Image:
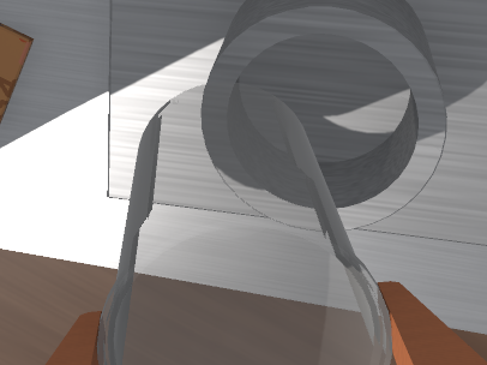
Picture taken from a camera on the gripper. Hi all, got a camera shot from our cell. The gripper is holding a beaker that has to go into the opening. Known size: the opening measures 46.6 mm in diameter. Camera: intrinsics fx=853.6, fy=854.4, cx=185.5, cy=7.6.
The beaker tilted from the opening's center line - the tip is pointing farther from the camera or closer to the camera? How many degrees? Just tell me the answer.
1.5° farther

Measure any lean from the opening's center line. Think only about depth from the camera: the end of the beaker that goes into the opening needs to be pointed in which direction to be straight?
Toward the camera

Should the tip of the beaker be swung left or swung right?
It should be swung right.

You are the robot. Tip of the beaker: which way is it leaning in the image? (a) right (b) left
b

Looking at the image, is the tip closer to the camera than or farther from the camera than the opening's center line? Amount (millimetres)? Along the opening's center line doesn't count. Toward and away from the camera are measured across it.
7.9 mm farther
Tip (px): (224, 163)
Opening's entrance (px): (320, 123)
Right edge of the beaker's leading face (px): (309, 174)
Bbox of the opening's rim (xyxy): [227, 33, 418, 208]
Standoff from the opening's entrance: 15.5 mm
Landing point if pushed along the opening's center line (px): (232, 135)
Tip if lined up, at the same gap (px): (319, 151)
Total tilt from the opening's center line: 10.5°
